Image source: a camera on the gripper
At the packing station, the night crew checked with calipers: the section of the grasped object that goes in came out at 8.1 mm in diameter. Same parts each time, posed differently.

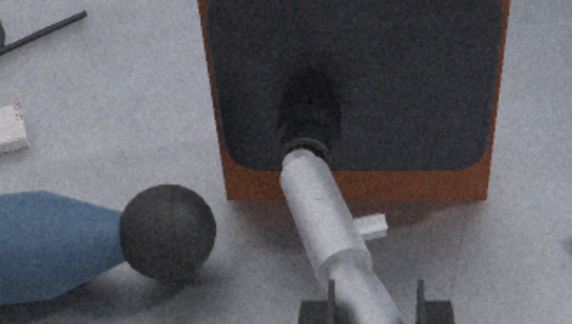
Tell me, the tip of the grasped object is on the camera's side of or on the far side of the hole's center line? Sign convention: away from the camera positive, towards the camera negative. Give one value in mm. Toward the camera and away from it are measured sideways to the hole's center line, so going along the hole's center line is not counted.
-7.5
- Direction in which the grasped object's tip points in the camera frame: [-0.32, -0.55, 0.77]

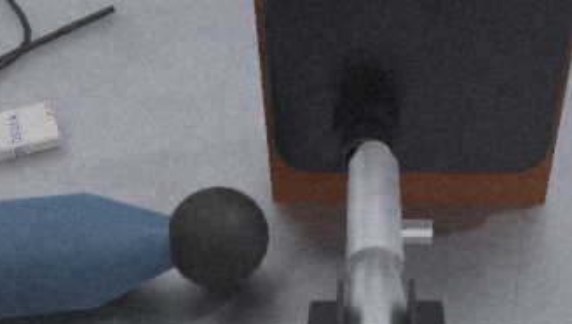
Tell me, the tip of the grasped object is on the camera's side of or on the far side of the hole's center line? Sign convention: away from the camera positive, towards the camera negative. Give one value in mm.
-2.3
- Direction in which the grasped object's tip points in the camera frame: [0.00, -0.60, 0.80]

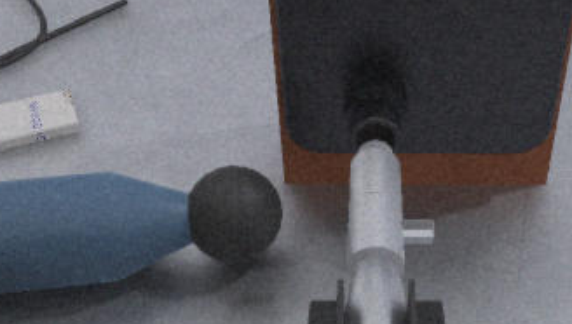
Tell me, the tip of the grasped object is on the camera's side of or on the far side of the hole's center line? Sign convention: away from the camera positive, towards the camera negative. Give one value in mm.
-3.7
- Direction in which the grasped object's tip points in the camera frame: [0.01, -0.60, 0.80]

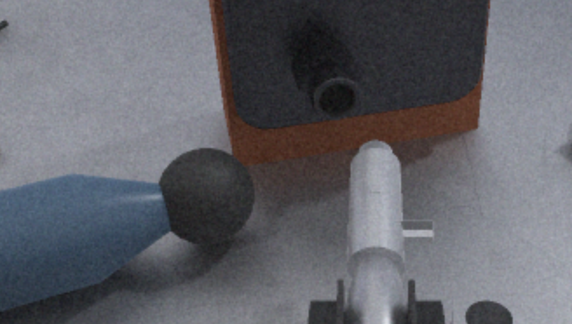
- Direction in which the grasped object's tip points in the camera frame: [0.01, -0.60, 0.80]
